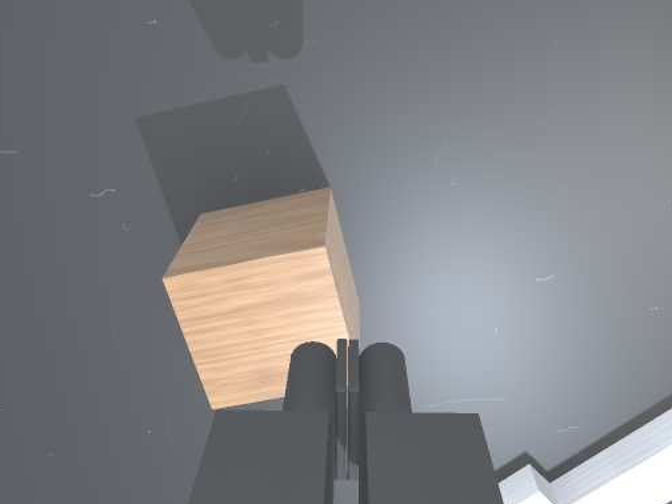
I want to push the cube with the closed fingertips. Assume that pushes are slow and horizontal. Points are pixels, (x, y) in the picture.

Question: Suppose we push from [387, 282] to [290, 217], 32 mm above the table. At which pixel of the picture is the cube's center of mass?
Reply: [274, 292]

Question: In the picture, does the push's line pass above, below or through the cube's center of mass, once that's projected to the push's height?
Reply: Above it

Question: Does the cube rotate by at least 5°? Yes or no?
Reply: Yes
